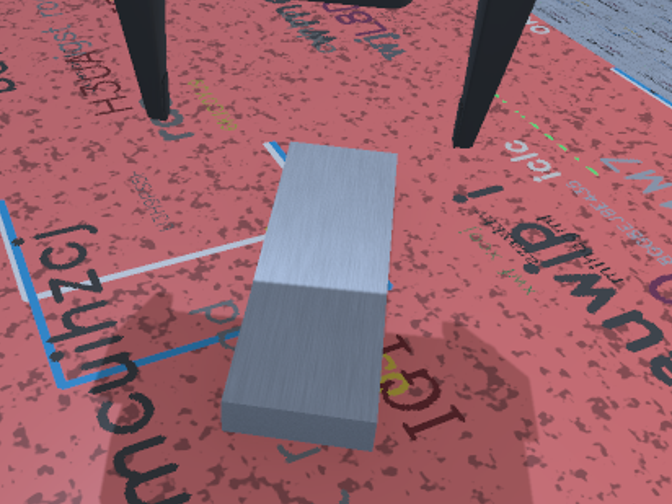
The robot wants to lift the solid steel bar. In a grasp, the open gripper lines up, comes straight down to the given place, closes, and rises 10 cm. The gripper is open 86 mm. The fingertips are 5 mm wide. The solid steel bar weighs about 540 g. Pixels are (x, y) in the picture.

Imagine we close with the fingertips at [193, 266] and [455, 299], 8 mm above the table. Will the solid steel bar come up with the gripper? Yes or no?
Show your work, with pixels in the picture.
Way in: clear.
The fingers overlap it by 5 mm from their tips.
Width at the pads: 41 mm
Once gripped, the pads press on it head-on.
Weight: about 540 g
Center of mass: [324, 269], 8 mm horizontally from the middle of where it's gripped
The pads can hold that.
Answer: Yes
